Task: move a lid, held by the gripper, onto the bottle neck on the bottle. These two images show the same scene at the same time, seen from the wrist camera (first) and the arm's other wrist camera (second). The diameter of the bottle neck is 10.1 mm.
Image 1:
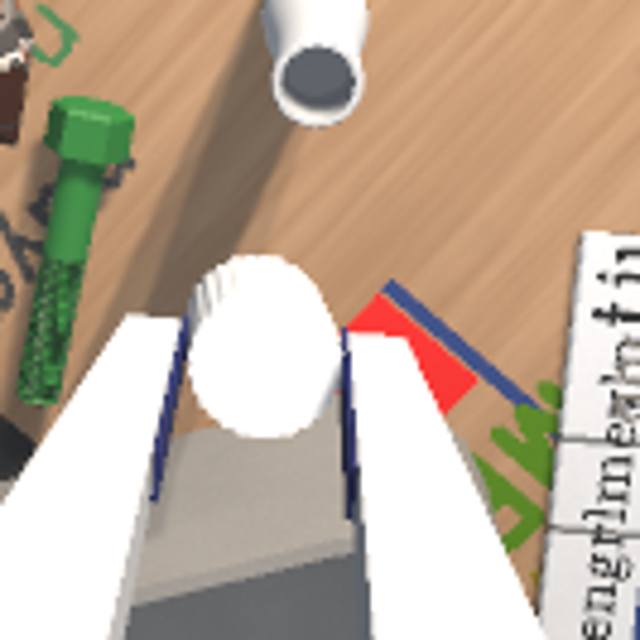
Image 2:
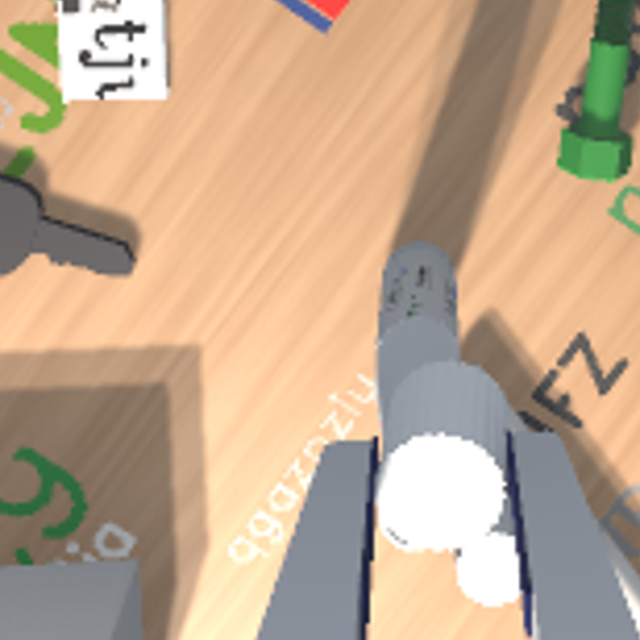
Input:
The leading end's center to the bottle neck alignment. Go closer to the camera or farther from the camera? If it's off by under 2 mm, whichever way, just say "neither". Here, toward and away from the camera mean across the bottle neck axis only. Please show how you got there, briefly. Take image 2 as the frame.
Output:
Leading end at (449, 414), bottle neck at (415, 516)
Gap along the axis ≈ 17.0 mm
Pushed straight on, it lands at (447, 356)
Its miss has a component of 158.8 px closer to the camera
Scale that way ≈ 6.96 px/mm
Offset = 158.8 / 6.96 = 22.8 mm
Answer: farther
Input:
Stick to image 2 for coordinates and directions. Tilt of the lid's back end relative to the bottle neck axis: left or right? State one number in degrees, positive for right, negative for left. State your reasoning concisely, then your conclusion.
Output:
Leading end at (449, 414)
10 mm back along its center line: (443, 462)
If it were straight, that would be at (450, 454)
The difference has a component of 7.3 px left
At about 8.56 px/mm, that's 7.3 / 8.56 = 0.9 mm
Its back end leans asin(0.9 / 10) = 5° that way, so its leading end points right
Answer: -5
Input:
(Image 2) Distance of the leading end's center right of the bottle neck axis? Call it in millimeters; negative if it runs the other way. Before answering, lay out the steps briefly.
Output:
Leading end at (449, 414), bottle neck at (415, 516)
Gap along the axis ≈ 17.0 mm
Pushed straight on, it lands at (447, 356)
Its miss has a component of 33.0 px right
Scale that way ≈ 7.35 px/mm
Offset = 33.0 / 7.35 = 4.5 mm
Answer: 4.5
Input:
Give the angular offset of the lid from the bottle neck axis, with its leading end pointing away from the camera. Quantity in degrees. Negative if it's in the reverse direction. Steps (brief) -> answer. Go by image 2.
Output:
Leading end at (449, 414)
10 mm back along its center line: (443, 462)
If it were straight, that would be at (450, 454)
The difference has a component of 8.2 px farther from the camera
At about 8.1 px/mm, that's 8.2 / 8.1 = 1.0 mm
Its back end leans asin(1.0 / 10) = 6° that way, so its leading end points closer to the camera
Answer: -6
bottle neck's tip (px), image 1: (317, 83)
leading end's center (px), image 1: (255, 324)
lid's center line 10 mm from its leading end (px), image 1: (261, 348)
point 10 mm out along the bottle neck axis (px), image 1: (318, 101)
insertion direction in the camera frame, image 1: [0.09, -0.23, 0.97]
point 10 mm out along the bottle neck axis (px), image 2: (415, 557)
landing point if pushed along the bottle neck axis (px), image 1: (259, 275)
